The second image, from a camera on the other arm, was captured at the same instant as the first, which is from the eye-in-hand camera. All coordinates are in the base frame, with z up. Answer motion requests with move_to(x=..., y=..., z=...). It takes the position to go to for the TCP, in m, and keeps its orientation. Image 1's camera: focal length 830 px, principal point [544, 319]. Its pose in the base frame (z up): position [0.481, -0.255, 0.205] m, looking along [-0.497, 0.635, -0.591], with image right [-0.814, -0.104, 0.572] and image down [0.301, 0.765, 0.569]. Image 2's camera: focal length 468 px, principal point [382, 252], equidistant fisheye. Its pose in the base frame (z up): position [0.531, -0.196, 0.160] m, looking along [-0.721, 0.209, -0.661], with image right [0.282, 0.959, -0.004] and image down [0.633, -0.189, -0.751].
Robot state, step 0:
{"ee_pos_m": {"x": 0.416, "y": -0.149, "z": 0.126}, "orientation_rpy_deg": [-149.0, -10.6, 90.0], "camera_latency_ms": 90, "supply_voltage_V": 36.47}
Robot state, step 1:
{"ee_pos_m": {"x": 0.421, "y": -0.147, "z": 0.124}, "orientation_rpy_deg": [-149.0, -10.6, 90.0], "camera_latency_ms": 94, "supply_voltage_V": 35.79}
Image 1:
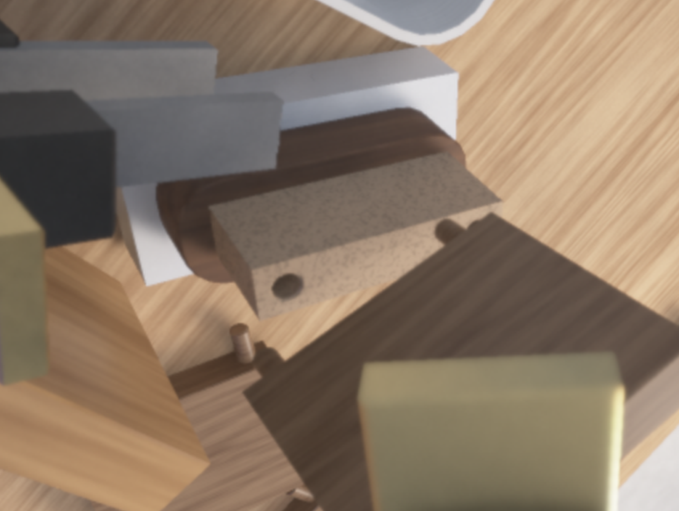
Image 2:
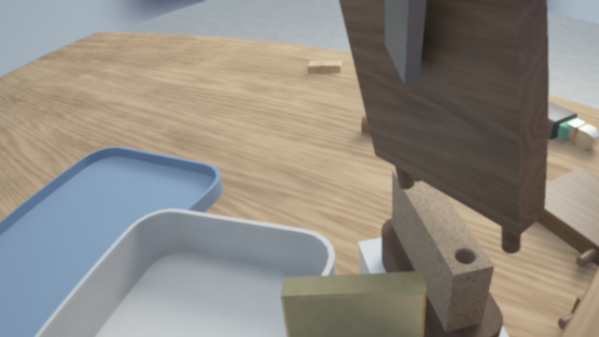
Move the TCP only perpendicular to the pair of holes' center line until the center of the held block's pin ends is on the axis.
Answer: move_to(x=0.410, y=-0.148, z=0.124)
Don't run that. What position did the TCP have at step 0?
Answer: {"x": 0.416, "y": -0.149, "z": 0.126}
